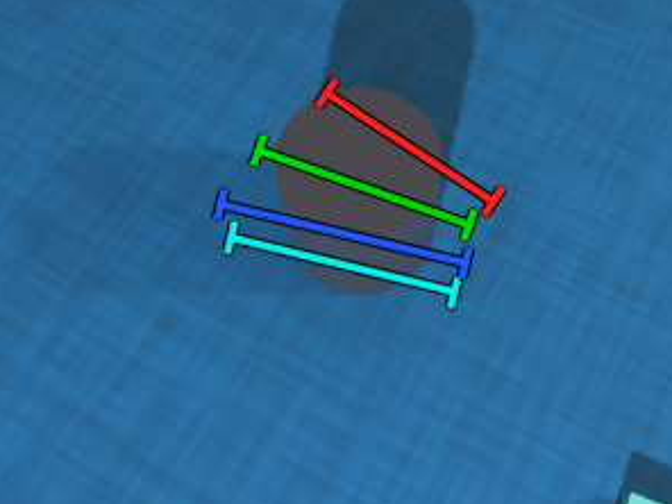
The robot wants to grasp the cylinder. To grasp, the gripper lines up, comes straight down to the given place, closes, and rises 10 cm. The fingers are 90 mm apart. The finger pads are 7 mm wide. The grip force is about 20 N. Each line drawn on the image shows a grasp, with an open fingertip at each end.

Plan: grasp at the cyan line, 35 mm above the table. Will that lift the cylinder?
No
